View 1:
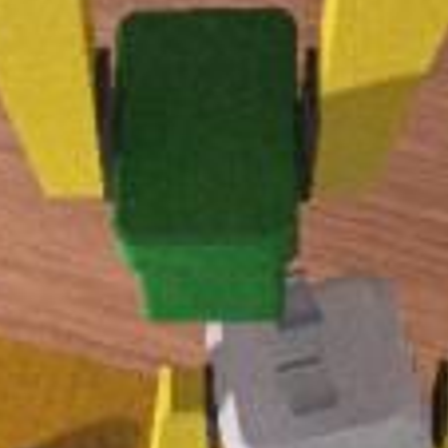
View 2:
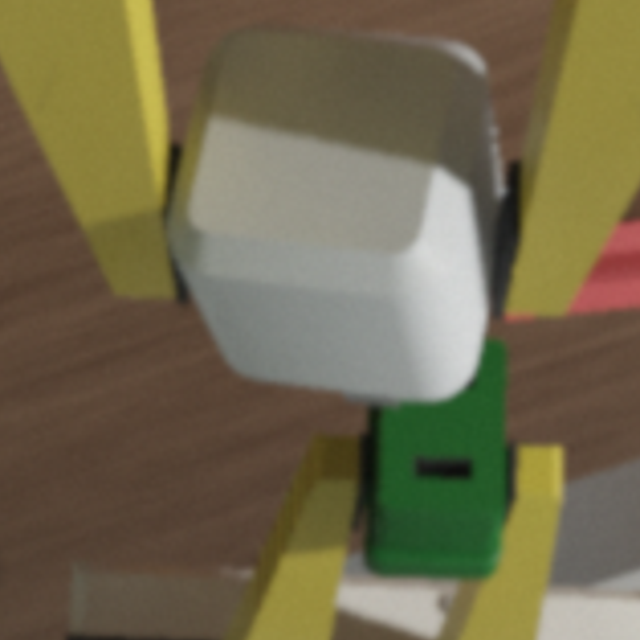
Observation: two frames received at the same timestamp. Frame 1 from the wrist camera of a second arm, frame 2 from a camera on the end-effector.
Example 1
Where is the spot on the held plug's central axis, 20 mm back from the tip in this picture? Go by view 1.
x=313, y=377
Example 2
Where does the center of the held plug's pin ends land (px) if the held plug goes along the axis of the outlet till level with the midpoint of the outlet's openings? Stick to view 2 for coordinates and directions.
x=377, y=431
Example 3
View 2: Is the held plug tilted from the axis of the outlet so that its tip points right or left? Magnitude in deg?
9.9° right
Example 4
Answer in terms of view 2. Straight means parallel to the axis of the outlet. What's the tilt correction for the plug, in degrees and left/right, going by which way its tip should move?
9.9° left
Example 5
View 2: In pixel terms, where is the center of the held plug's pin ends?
x=385, y=349
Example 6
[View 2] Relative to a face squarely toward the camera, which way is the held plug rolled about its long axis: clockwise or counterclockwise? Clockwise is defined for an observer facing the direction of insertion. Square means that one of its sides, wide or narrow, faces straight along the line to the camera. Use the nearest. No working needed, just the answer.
Clockwise
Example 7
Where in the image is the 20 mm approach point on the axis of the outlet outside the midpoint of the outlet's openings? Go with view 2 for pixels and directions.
x=456, y=353
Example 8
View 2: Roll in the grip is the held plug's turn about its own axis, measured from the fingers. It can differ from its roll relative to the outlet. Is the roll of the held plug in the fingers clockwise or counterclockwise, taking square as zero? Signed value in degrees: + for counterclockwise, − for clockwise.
-9.7
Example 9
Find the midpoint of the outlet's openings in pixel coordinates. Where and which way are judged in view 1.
x=215, y=226
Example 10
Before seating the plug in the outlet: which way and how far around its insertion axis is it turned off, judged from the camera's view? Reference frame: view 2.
clockwise 9.7°
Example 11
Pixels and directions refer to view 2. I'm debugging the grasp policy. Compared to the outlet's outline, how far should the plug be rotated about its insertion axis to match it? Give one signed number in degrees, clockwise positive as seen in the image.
-9.7°
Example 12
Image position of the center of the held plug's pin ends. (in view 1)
x=289, y=320
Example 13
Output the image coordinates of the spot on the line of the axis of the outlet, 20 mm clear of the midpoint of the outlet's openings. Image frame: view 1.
x=221, y=297
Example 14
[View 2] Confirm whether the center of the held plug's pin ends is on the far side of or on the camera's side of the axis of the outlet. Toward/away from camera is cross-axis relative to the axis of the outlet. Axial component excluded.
Camera's side
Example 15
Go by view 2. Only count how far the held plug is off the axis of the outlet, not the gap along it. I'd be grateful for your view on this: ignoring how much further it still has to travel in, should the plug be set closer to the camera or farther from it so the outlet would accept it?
farther
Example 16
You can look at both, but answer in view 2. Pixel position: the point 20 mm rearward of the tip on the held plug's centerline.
x=359, y=265
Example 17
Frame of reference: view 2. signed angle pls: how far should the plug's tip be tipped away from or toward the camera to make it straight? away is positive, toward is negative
-1.5°
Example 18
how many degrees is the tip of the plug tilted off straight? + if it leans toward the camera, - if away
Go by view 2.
-1.5°
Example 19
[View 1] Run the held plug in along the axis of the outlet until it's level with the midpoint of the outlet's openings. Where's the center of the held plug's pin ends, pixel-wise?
x=289, y=238
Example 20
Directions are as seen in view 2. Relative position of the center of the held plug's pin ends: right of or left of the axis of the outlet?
Left
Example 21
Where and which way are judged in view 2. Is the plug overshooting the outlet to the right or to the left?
left
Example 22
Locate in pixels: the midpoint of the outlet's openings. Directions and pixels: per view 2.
x=444, y=422
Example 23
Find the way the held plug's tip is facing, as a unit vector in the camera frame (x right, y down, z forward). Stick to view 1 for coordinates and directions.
[-0.22, -0.25, -0.94]
